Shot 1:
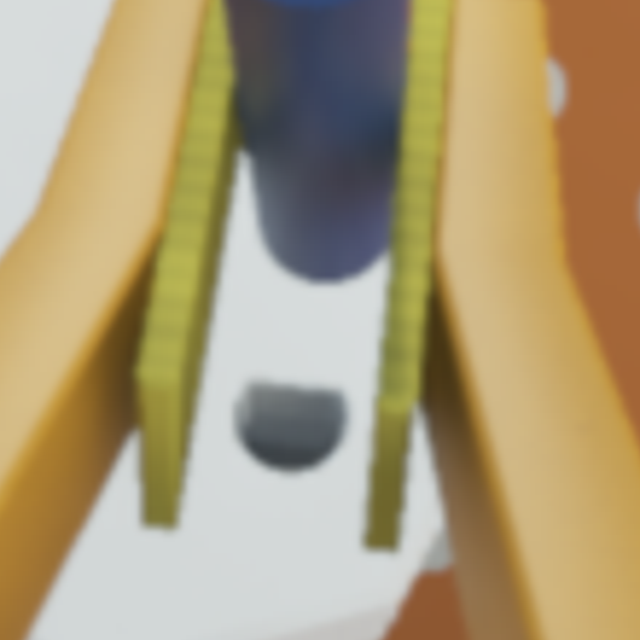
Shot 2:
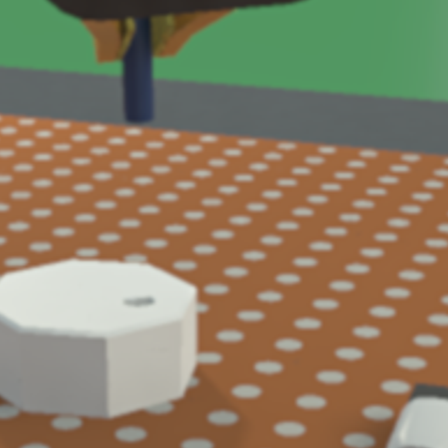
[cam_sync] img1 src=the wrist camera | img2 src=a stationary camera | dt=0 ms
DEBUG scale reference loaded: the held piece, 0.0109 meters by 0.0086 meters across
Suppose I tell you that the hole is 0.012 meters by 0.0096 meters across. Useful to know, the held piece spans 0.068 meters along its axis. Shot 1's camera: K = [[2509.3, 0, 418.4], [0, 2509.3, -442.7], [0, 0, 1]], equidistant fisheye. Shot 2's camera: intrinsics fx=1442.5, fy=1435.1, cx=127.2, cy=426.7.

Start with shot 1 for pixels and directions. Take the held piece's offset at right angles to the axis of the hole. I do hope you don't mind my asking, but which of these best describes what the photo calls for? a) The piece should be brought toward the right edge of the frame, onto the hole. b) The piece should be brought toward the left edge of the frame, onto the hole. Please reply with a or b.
b
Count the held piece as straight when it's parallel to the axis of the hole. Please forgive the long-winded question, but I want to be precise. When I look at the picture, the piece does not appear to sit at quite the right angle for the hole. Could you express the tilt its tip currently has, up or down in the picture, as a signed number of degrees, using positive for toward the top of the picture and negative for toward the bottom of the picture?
+4°
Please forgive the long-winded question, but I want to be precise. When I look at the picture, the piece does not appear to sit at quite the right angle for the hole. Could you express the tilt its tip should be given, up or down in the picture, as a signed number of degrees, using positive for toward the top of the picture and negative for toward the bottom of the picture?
-4°
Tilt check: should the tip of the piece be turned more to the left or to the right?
left
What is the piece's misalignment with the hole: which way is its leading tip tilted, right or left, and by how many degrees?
Right, 3 degrees
